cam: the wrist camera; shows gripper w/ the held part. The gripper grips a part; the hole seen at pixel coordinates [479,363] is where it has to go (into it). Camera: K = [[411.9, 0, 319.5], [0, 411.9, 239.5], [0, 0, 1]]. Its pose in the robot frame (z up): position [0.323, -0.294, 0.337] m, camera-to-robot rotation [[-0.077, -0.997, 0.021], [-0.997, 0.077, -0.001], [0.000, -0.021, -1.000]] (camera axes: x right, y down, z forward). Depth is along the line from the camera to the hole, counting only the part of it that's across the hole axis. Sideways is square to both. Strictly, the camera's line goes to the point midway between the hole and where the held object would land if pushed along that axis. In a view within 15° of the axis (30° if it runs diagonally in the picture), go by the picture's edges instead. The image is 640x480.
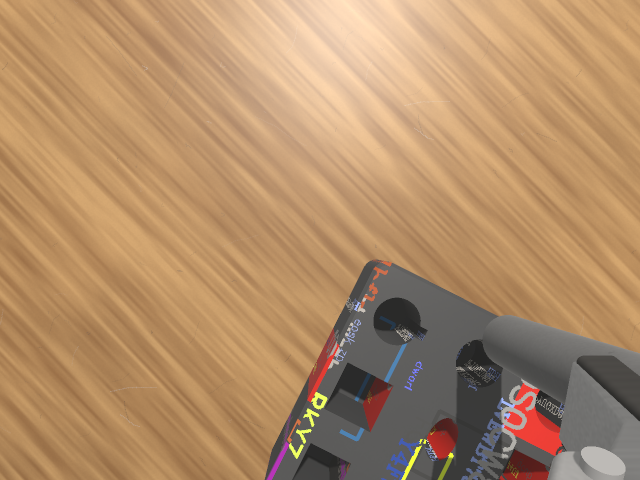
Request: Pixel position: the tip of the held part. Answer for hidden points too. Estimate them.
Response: (505, 339)
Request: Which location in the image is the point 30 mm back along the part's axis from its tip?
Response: (555, 361)
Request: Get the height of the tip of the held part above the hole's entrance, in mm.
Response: 22.7 mm
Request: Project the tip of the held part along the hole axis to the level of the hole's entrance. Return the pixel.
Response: (479, 327)
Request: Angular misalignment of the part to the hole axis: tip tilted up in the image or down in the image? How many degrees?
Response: down, 1 degree
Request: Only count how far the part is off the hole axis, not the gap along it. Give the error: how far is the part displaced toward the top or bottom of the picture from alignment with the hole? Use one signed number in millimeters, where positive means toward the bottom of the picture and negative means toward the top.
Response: -12.4 mm
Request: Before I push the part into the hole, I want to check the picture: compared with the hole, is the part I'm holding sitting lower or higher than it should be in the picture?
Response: higher
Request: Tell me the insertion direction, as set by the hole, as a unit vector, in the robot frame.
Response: [0.00, 0.00, -1.00]
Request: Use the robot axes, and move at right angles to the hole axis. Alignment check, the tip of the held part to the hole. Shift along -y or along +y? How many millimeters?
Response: +y, 1.2 mm
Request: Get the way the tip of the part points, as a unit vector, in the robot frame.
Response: [-0.02, 0.00, -1.00]
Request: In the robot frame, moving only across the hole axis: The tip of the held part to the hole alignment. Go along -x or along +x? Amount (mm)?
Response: -x, 14.3 mm
